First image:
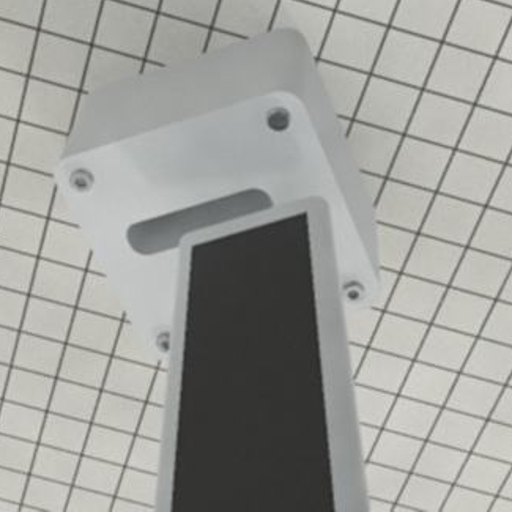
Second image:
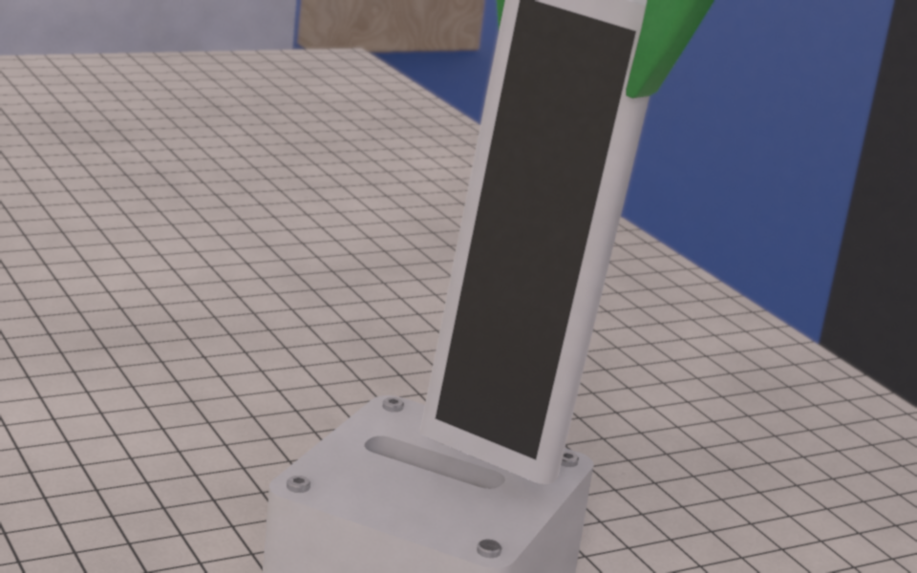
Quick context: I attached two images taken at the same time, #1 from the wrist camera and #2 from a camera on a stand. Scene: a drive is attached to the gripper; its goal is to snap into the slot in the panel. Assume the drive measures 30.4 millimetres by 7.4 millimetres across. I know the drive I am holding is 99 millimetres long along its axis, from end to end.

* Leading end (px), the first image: (255, 229)
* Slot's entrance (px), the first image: (199, 222)
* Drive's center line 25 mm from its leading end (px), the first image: (256, 311)
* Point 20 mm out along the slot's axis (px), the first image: (187, 285)
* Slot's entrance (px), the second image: (434, 461)
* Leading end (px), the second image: (488, 453)
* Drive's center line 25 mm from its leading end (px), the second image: (511, 345)
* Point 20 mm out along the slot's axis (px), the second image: (444, 376)
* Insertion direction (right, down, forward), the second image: [-0.12, 0.92, 0.38]
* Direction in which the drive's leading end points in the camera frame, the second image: [-0.18, 0.90, 0.41]
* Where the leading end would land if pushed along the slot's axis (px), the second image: (484, 480)
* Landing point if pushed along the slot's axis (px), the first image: (257, 210)

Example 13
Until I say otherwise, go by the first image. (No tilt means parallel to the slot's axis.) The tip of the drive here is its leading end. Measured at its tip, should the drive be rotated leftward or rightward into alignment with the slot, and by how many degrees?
Rightward, 4°

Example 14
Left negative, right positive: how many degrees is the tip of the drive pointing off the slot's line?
-4°

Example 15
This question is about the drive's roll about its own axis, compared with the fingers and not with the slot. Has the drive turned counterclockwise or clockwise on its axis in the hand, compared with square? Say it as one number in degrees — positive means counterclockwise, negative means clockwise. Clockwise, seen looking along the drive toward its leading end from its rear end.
19

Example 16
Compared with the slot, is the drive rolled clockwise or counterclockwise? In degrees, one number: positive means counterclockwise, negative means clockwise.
-2

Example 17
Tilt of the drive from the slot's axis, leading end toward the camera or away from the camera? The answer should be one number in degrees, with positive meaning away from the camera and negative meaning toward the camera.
2

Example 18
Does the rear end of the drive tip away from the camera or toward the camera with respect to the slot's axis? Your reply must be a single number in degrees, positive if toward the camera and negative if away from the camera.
2

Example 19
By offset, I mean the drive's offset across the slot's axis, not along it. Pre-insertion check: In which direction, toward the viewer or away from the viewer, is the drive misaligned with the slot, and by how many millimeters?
Toward the viewer, 4.8 mm

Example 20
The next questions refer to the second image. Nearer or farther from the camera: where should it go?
farther

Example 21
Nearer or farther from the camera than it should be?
nearer
